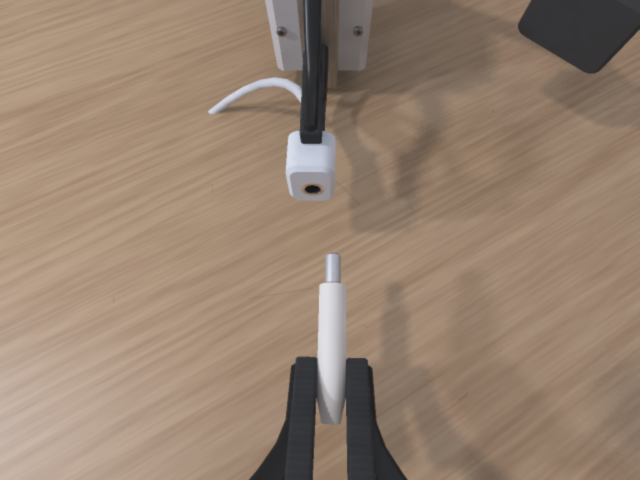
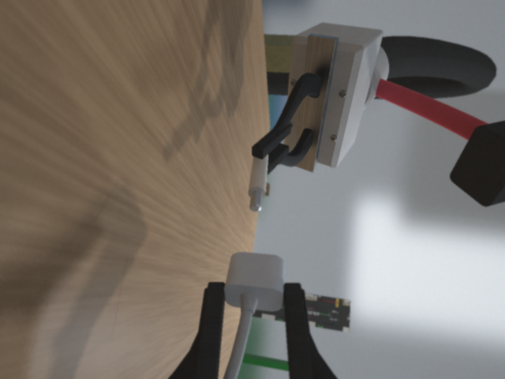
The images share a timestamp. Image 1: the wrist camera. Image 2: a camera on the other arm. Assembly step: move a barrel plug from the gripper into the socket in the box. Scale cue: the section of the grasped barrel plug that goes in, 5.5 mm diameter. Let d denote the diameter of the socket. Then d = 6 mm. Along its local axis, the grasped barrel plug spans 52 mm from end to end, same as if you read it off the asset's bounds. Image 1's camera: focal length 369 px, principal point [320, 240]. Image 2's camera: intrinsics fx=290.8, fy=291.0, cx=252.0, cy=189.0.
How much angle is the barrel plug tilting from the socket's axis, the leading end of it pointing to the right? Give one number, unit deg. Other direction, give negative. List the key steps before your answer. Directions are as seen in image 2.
Leading end at [255, 208]
30 mm back along its center line: [259, 170]
If it were straight, that would be at [261, 170]
The difference has a component of 2.0 px to the left
At about 1.83 px/mm, that's 2.0 / 1.83 = 1.1 mm
Its rear end leans asin(1.1 / 30) = 2° that way, so its leading end points to the right
Answer: +2

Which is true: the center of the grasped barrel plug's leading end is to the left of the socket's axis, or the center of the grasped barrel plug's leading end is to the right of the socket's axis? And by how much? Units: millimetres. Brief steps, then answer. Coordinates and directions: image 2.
Leading end at [255, 208], socket at [254, 262]
Gap along the axis ≈ 24.2 mm
Pushed straight in, it lands at [248, 250]
Its miss has a component of 7.7 px to the left
Scale that way ≈ 2.41 px/mm
Offset = 7.7 / 2.41 = 3.2 mm
Answer: Left, 3.2 mm

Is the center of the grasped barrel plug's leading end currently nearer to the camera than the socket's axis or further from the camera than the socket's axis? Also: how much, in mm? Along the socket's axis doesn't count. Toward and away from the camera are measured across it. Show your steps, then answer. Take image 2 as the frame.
Image 2: leading end at [255, 208], socket at [254, 262]
Image 1: leading end at [333, 254], socket at [312, 189]
Let g be the gap along the axis, d the offset away from image 2's camera, and s the offset to the right in image 2
s ≈ -3.2 mm
In image 2 it looks 24.2 mm out along the axis: 0.82 g - 0.57 d - 0.01 s = 24.2
In image 1 it looks 7.9 mm across the axis (right is positive): -0.99 d - 0.16 s = 7.9
Solving: g = 24.3 mm, d = -7.5 mm
Answer: Nearer, 7.5 mm
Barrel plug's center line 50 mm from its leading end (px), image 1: [330, 416]
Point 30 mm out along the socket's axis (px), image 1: [309, 267]
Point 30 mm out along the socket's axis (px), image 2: [261, 212]
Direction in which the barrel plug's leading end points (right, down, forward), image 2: [-0.08, 0.65, -0.75]
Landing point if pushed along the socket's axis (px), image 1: [333, 193]
